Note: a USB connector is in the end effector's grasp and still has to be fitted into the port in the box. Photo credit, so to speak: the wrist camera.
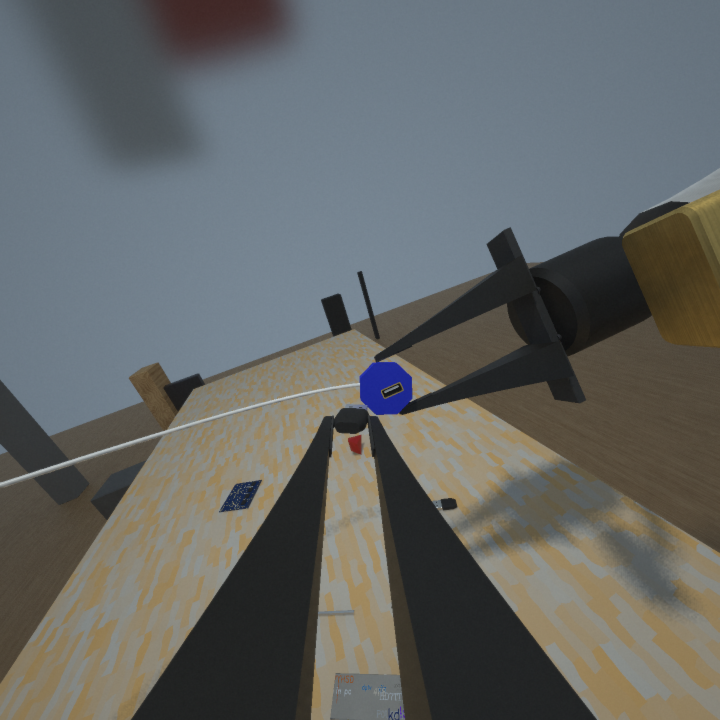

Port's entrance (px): (392, 390)
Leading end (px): (357, 408)
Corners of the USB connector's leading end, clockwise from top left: (346, 403), (367, 404), (367, 412), (346, 411)
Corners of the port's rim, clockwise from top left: (381, 390), (399, 383), (402, 390), (384, 397)
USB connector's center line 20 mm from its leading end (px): (351, 419)
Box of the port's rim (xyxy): [381, 383, 402, 397]
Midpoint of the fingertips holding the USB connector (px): (350, 419)
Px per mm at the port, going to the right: 1.6
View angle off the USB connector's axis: 18°
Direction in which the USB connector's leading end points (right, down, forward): [0.15, -0.11, 0.98]
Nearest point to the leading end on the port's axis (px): (396, 394)
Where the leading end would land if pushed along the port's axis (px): (357, 402)
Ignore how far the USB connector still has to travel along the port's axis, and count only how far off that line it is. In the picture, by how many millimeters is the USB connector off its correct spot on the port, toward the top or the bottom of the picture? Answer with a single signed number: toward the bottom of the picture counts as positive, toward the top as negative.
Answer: +8 mm
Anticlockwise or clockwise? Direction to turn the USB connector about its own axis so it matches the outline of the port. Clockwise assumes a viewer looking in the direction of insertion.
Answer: Anticlockwise
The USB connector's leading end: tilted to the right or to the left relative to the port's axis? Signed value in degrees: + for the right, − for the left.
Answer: 8
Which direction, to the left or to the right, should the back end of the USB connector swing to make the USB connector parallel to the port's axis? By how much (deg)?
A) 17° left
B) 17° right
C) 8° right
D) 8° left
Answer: C
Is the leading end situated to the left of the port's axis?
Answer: Yes
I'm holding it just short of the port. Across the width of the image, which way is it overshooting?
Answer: To the left.
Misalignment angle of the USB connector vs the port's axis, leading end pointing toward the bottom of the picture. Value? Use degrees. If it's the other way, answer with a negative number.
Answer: -5
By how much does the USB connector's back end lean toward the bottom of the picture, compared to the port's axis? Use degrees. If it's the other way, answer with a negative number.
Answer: 5
